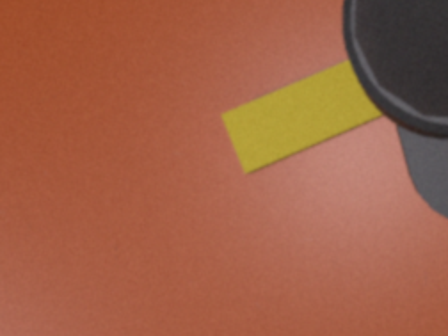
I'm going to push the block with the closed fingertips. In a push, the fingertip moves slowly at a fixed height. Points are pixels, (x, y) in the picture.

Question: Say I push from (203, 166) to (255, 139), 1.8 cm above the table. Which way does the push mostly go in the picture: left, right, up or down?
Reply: right

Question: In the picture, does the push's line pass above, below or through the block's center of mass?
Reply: Through it

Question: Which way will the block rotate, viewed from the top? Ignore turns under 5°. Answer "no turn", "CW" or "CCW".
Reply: no turn
